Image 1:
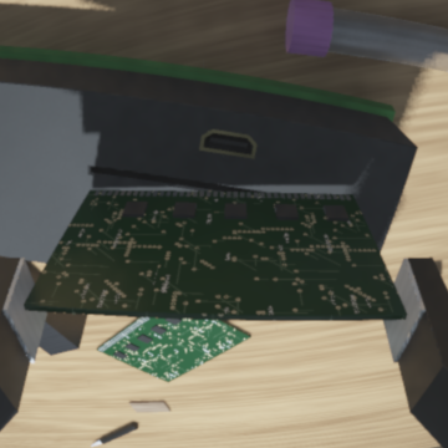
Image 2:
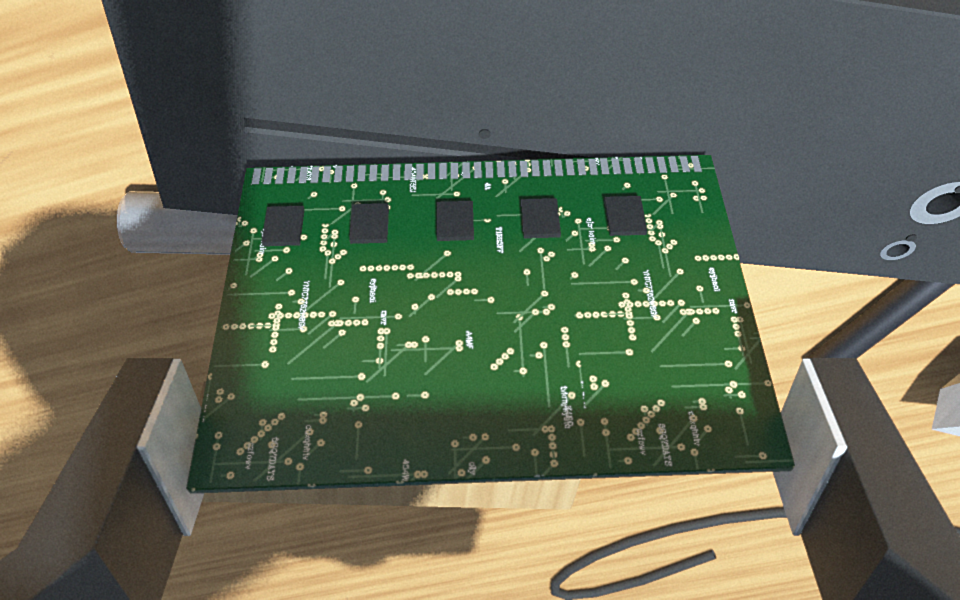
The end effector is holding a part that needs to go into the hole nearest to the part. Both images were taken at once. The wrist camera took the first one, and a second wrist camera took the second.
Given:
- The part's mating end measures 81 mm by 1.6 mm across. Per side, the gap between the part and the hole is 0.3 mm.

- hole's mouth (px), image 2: (480, 151)
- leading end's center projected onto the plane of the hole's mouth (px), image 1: (220, 189)
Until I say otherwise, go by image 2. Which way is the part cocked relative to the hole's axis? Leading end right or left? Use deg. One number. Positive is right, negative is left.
-2
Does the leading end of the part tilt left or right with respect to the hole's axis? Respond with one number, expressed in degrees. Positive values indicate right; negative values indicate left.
-2
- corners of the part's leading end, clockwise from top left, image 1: (95, 189), (346, 193), (346, 198), (96, 194)
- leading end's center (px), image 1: (220, 193)
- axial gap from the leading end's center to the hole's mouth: 3 mm
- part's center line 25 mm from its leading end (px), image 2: (485, 280)
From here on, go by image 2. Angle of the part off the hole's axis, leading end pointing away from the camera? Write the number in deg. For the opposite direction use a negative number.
0
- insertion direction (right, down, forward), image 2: [-0.01, -0.83, 0.56]
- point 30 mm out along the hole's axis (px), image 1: (220, 239)
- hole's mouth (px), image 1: (220, 188)
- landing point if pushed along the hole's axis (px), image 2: (480, 151)
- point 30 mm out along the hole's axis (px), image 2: (480, 291)
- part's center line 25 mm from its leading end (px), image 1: (218, 235)
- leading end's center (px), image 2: (480, 163)
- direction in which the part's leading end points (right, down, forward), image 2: [-0.04, -0.83, 0.55]
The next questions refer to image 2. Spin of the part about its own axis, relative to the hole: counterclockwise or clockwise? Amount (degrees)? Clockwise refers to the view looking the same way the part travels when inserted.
9 degrees counterclockwise
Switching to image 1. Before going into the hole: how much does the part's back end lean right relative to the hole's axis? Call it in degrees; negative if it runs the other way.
-2
